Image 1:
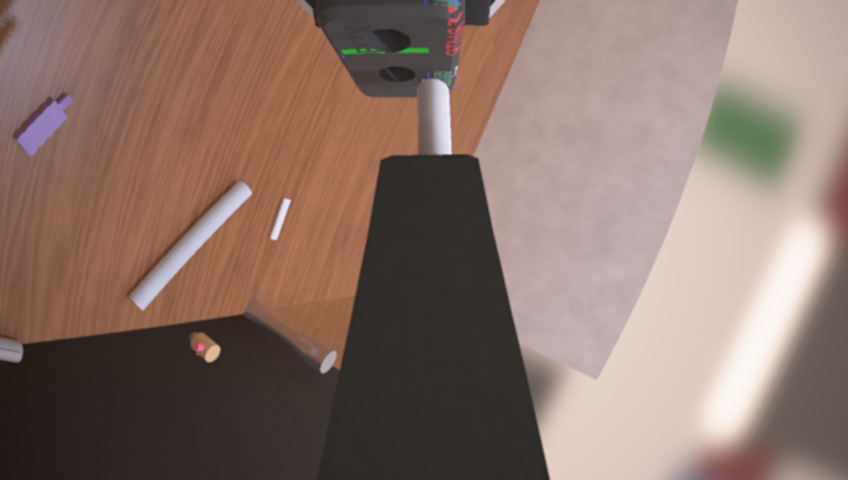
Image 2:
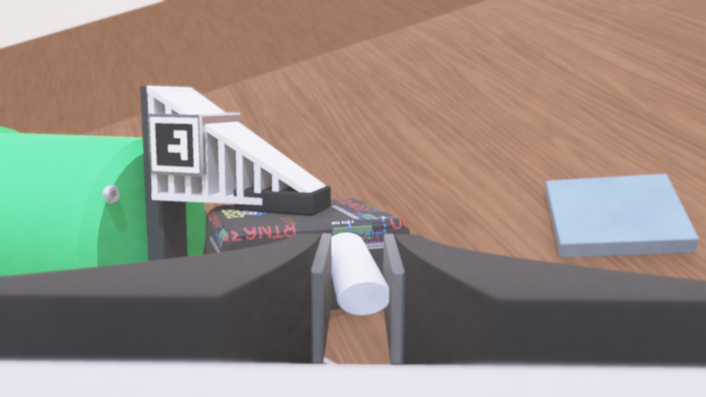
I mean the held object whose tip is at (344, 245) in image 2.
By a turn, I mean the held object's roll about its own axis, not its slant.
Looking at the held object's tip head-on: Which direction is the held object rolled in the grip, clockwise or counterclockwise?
Clockwise

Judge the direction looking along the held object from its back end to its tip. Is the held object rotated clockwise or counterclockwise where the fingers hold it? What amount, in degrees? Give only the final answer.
Counterclockwise, 5°

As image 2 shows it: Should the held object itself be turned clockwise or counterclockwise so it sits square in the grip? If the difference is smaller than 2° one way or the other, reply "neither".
Clockwise
